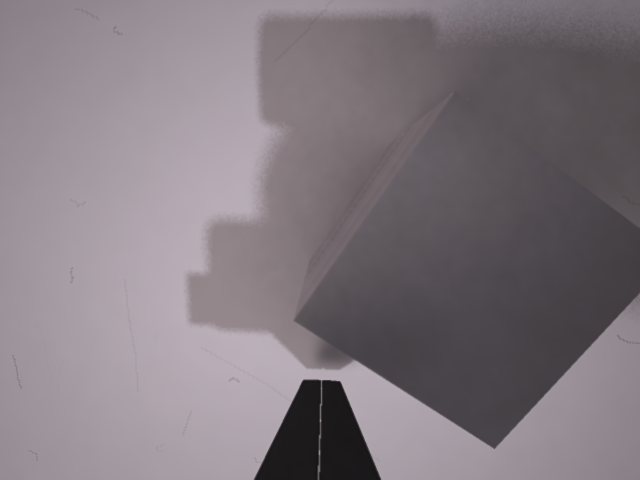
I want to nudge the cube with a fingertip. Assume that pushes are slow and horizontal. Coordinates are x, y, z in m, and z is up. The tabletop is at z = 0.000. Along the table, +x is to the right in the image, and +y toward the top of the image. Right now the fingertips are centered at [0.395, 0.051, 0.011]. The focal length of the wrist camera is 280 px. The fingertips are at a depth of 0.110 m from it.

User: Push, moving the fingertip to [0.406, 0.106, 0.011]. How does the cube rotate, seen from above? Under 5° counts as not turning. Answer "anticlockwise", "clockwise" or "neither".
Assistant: clockwise
